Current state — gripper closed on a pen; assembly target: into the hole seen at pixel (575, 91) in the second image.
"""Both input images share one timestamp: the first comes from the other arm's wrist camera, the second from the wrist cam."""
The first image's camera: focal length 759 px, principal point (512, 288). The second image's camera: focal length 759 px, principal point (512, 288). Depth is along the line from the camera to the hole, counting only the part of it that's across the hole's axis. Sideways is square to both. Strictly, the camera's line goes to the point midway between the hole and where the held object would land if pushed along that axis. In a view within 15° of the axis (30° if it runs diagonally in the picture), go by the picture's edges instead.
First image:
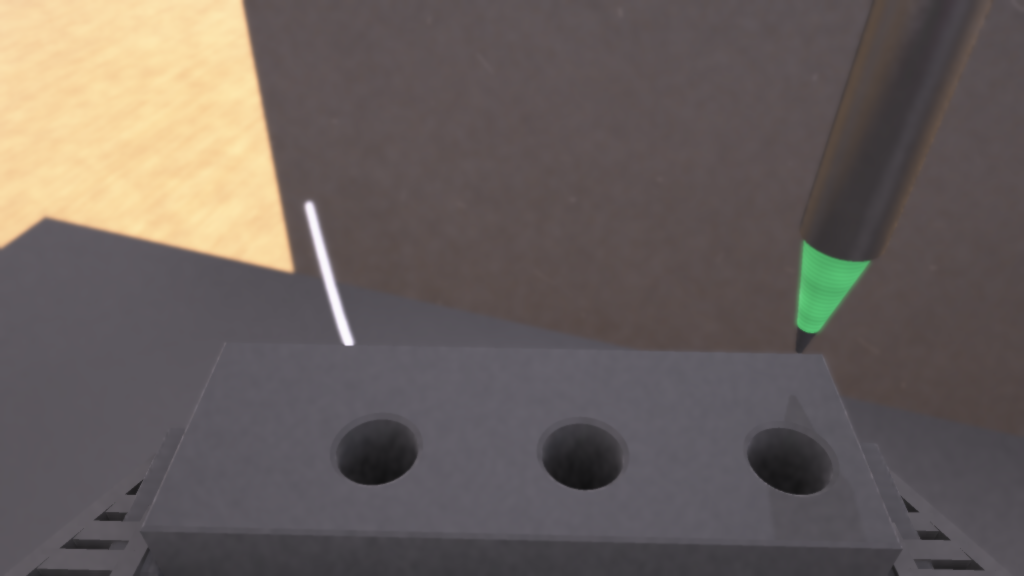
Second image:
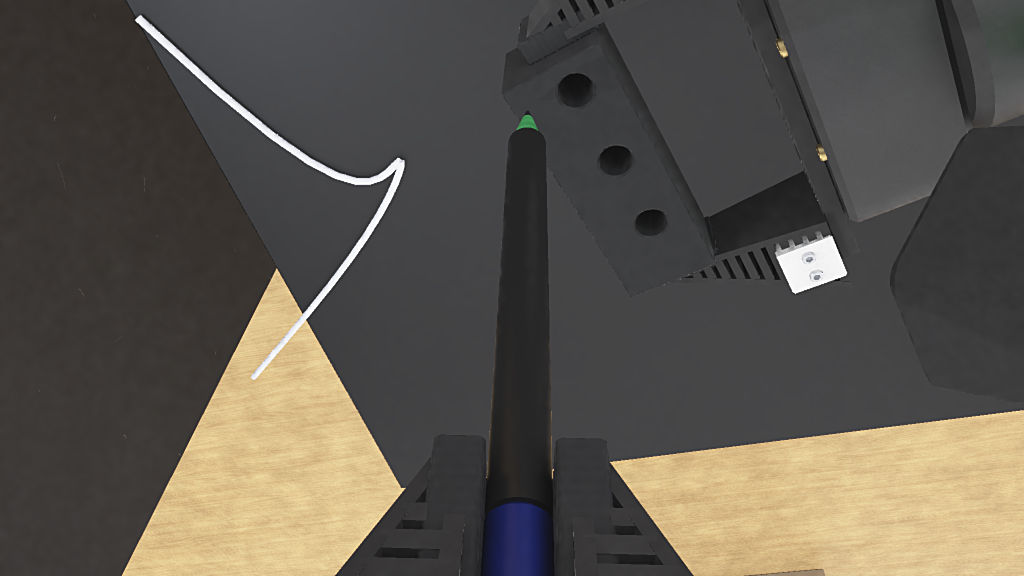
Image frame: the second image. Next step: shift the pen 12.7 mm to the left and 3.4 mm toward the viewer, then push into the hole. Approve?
Not yet. That move goes the wrong way. Move the pen 12.7 mm to the right and 3.4 mm toward the viewer. Then push it straight in.
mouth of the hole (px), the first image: (790, 456)
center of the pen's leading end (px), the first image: (798, 350)
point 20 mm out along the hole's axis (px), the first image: (838, 332)
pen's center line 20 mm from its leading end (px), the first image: (847, 222)
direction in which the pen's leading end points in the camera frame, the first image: [-0.02, 0.75, 0.66]
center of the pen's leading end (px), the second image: (527, 112)
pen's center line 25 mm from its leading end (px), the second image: (526, 158)
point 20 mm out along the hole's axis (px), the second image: (577, 127)
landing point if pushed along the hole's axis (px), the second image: (528, 103)
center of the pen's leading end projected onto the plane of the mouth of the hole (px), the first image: (789, 377)
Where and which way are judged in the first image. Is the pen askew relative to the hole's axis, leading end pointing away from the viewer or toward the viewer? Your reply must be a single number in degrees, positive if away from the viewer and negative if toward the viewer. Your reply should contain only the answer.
+1
